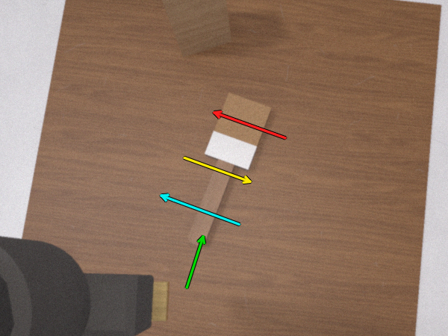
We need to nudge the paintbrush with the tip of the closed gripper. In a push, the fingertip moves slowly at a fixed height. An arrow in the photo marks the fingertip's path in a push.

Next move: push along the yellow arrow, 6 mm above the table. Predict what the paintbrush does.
It slides, and turns counterclockwise by about 35° (seen from above).
